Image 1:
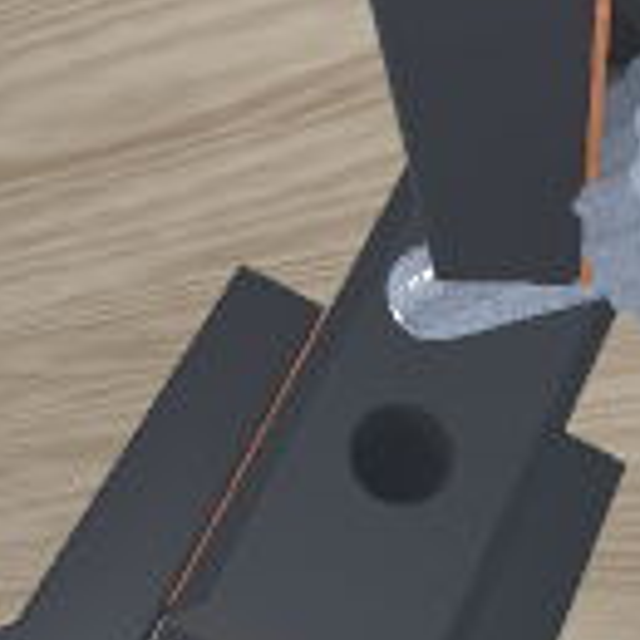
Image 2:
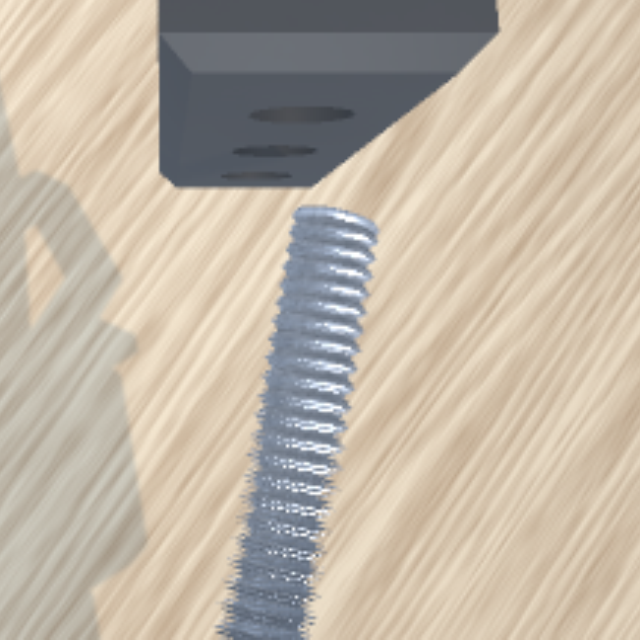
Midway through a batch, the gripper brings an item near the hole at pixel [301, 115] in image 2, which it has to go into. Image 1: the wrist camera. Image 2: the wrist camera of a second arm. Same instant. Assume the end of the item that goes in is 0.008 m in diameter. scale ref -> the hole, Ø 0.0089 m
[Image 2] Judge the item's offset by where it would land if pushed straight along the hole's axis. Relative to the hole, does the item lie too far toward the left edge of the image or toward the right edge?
It lies too far toward the right edge.
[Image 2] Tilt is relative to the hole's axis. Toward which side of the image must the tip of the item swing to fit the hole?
Left
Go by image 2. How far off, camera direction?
11.0 mm too far from the camera.
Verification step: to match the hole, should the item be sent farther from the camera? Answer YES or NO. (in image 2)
NO
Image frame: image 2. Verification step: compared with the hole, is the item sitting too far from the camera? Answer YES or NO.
YES
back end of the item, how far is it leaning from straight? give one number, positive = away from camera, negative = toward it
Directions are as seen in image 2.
-11°
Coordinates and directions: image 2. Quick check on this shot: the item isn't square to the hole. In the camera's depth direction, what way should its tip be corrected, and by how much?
Toward the camera, 11°
